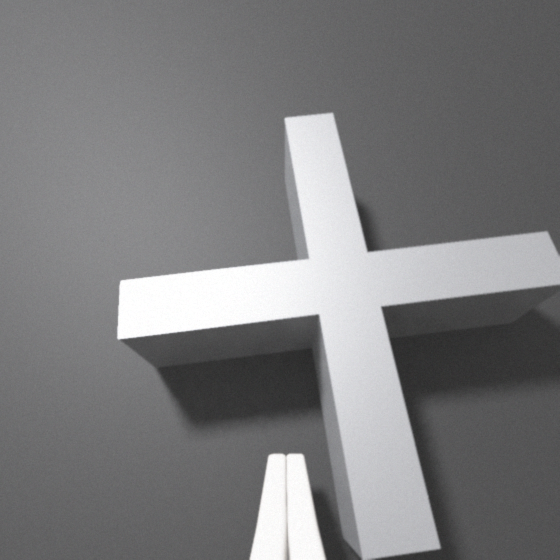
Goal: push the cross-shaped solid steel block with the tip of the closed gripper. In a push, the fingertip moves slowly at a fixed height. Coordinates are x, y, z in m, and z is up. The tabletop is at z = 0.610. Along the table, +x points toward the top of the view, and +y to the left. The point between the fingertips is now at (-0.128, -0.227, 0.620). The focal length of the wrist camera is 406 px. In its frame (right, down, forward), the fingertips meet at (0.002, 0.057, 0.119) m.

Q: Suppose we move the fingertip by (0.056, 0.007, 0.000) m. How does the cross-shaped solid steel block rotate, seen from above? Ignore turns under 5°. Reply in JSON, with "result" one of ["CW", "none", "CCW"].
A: {"result": "CW"}

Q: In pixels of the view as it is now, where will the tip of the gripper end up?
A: (264, 297)

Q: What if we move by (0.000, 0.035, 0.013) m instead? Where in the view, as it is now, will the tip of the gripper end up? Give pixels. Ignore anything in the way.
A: (154, 474)
